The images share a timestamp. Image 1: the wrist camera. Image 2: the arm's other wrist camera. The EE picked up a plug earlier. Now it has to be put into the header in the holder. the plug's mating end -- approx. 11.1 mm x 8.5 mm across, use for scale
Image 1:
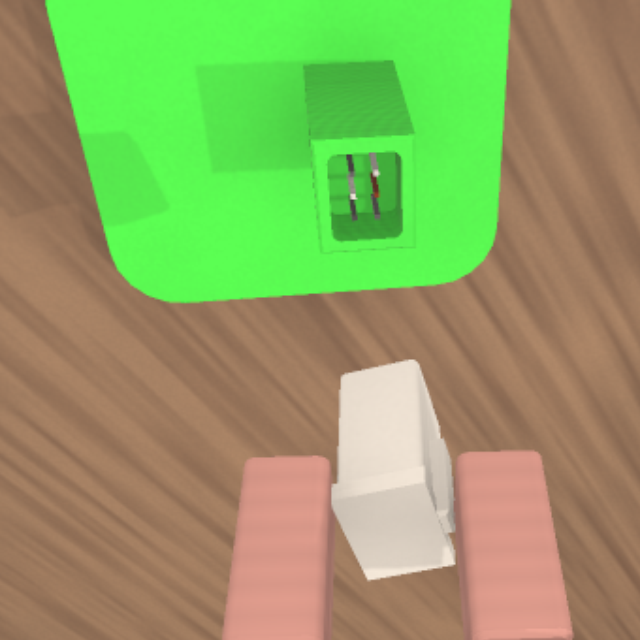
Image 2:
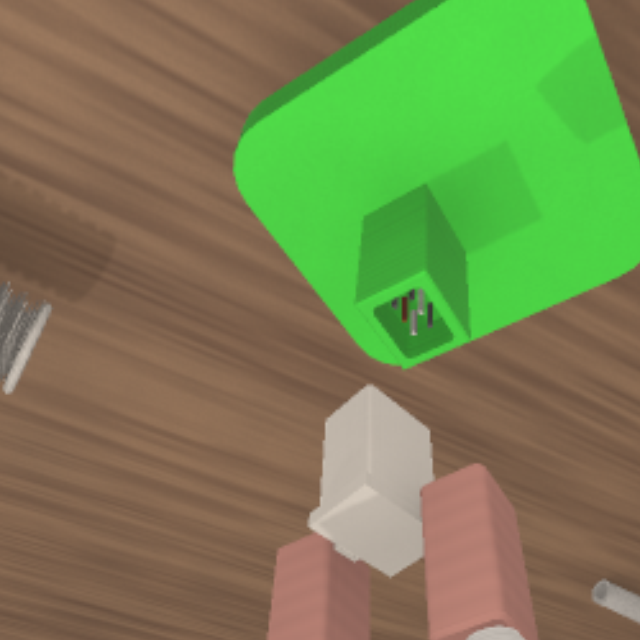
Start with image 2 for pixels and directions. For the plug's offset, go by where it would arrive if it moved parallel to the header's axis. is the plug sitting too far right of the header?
no
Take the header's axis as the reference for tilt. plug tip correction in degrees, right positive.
3
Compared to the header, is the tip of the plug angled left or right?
Left.
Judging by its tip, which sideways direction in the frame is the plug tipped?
Left
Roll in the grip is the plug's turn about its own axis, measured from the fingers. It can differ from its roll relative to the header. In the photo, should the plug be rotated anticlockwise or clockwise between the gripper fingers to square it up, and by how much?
It should be rotated 14° clockwise between the fingers.
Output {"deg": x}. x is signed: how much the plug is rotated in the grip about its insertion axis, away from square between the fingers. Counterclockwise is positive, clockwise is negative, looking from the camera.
{"deg": 14}
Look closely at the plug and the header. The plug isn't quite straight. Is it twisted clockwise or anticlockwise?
anticlockwise
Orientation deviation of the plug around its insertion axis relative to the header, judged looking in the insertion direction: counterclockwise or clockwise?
counterclockwise
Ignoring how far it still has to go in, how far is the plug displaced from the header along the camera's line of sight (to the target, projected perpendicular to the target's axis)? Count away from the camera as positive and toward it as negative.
-7.5 mm
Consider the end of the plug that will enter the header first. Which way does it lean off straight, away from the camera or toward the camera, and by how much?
Away from the camera, 6°
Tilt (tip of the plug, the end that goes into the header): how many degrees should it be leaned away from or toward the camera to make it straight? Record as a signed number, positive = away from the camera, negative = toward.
-6°
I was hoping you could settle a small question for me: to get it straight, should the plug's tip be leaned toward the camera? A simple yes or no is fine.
Yes
